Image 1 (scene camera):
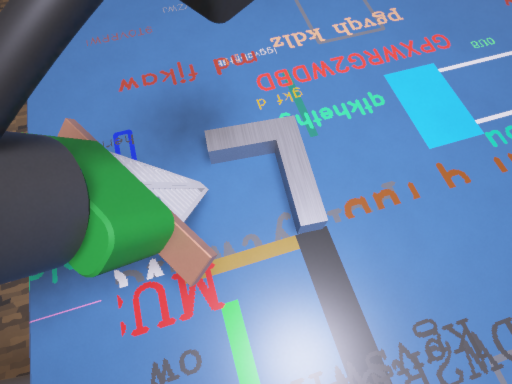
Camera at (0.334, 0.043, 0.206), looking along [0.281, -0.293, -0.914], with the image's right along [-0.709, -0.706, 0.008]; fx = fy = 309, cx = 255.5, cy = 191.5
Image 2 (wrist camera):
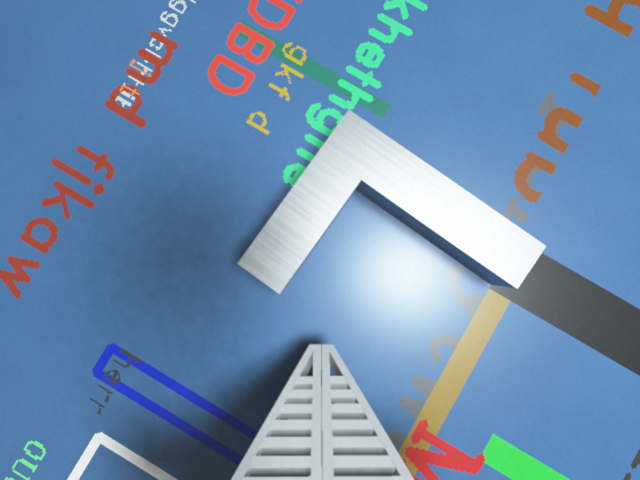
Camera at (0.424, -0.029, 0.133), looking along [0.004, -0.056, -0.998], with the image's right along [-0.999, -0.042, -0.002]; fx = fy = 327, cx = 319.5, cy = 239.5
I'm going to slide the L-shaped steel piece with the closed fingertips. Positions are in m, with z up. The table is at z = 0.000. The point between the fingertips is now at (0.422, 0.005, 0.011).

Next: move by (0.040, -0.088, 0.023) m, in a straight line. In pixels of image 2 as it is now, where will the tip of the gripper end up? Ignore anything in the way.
(204, 79)

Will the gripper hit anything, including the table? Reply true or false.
true

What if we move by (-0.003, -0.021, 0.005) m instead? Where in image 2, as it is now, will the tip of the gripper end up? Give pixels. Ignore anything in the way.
(331, 292)
